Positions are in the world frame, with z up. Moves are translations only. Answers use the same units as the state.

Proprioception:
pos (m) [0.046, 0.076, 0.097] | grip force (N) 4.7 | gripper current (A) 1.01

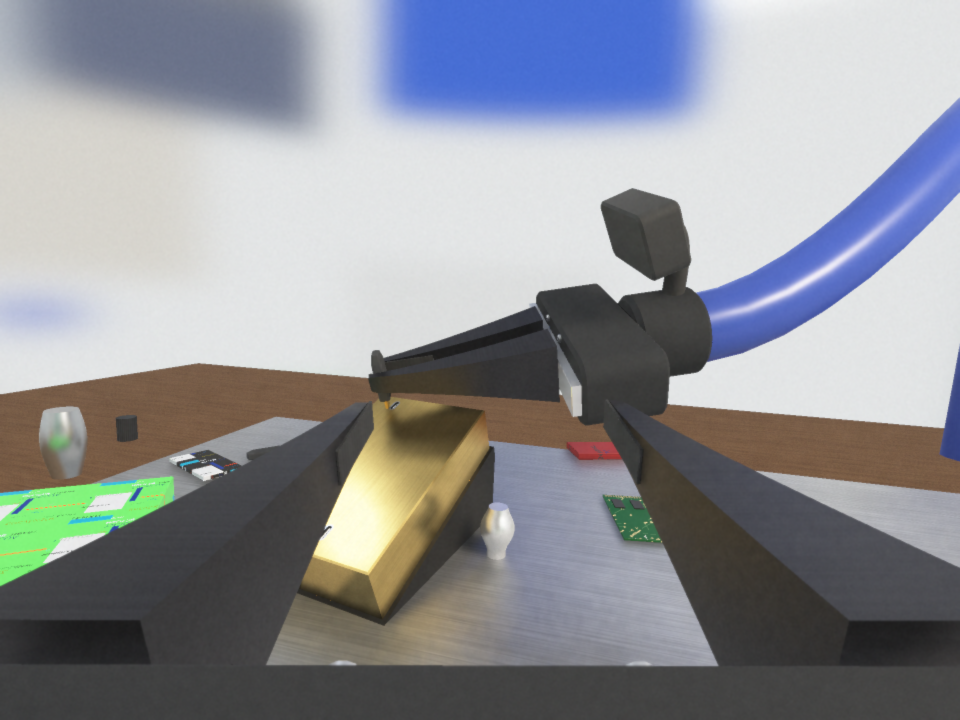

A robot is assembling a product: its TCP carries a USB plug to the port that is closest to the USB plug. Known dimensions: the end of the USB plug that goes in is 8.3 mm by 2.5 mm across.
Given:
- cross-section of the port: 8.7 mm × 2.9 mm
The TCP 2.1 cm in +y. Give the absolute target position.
[0.046, 0.097, 0.097]
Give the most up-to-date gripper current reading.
1.01 A
